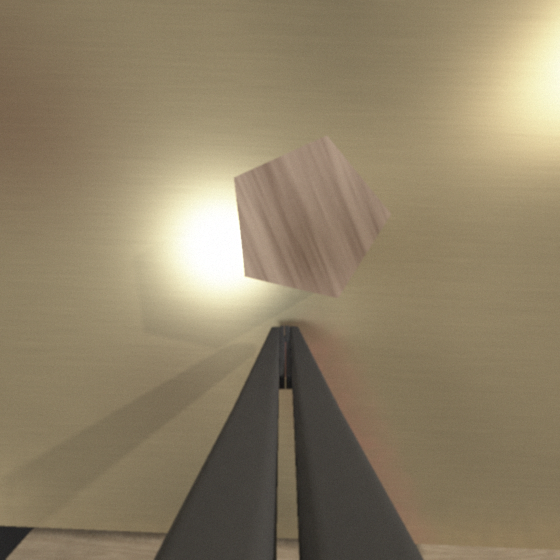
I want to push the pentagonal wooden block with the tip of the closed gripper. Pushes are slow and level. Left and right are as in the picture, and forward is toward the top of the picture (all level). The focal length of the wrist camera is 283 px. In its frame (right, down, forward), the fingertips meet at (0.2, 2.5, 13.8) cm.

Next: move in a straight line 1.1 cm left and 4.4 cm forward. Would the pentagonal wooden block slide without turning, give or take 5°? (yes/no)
no
